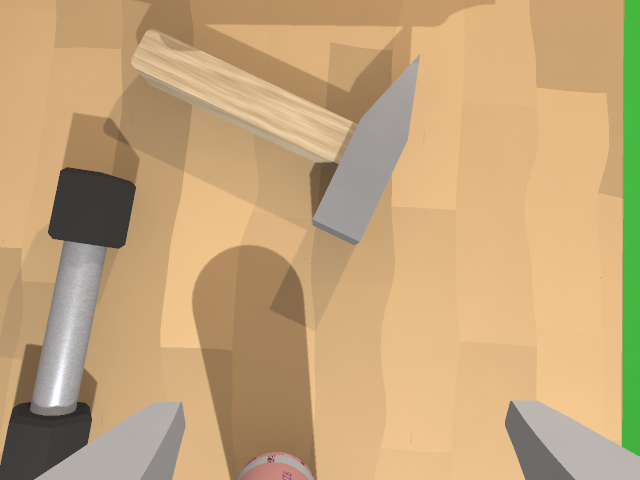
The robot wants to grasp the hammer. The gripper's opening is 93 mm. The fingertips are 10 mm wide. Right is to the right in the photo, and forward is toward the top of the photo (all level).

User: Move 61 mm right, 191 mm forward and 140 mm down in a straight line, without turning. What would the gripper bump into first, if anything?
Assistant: Nothing
